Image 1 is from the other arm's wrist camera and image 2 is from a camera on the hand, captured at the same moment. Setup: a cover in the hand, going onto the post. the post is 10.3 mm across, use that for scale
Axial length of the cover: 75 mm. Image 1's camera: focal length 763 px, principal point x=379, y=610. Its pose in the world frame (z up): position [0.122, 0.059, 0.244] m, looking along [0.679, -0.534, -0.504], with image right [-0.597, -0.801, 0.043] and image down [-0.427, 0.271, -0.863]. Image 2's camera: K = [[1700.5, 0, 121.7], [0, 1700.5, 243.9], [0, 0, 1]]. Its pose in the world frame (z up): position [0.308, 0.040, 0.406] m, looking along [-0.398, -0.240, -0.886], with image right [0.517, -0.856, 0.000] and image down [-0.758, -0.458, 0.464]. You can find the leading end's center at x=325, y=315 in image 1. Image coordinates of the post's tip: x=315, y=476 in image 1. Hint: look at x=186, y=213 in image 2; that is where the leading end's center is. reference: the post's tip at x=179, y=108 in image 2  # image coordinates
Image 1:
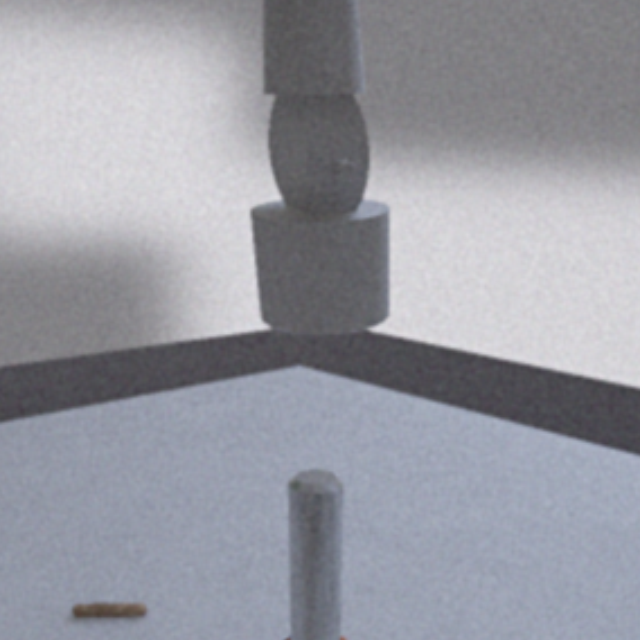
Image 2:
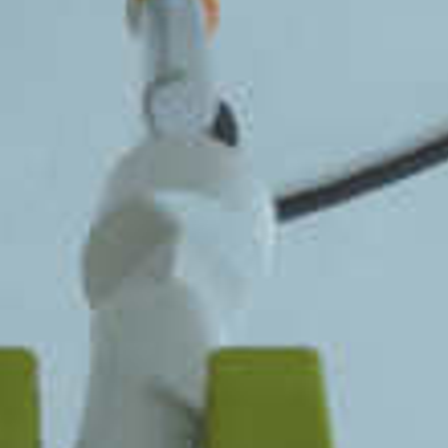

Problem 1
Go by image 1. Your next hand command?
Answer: Swing the cover's back end 3° right and 6° farther from the camera, pivoting on its leading end. Shift the cover 1.5 mm left and 0.7 mm farther from the camera. Then slide it straight on.
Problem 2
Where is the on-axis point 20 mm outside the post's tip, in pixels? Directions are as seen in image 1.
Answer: x=316, y=365
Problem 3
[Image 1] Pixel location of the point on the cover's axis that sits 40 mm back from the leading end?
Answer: x=310, y=6
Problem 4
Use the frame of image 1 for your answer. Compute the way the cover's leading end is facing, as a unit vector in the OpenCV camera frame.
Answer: [0.01, 0.80, 0.60]
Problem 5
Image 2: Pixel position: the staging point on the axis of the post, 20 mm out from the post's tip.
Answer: x=184, y=171
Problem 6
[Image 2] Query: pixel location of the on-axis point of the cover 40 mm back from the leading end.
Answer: x=149, y=389
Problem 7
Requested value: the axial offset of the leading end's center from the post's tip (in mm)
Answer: 28.2 mm
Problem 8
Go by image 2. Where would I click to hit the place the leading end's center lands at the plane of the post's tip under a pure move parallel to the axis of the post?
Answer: x=179, y=120
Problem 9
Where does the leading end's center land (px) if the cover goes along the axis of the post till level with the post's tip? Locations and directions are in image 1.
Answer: x=324, y=478
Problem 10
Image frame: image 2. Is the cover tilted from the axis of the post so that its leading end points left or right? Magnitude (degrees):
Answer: Right, 7°
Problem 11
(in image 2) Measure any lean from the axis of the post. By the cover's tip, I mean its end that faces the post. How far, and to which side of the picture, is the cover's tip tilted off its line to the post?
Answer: 7° to the right
